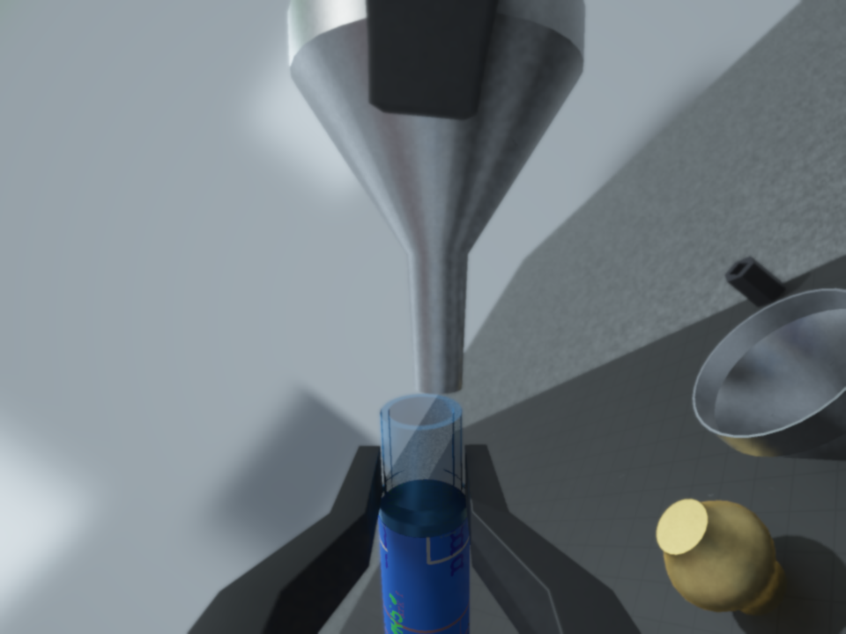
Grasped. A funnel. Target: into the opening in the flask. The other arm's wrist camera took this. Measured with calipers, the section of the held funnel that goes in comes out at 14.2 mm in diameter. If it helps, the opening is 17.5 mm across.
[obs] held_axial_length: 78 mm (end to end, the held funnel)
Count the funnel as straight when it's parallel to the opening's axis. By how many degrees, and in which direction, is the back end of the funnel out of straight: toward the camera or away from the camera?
8°, away from the camera
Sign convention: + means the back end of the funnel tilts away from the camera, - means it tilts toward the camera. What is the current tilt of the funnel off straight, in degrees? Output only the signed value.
+8
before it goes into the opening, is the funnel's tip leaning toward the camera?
yes
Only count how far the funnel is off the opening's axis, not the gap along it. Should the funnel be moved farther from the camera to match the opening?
Yes
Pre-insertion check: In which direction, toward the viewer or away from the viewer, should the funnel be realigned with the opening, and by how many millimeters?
Away from the viewer, 11.6 mm
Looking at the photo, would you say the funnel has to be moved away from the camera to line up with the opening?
Yes
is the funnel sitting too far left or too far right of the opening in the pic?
too far right
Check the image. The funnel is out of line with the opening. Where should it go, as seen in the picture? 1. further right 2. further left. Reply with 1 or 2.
2
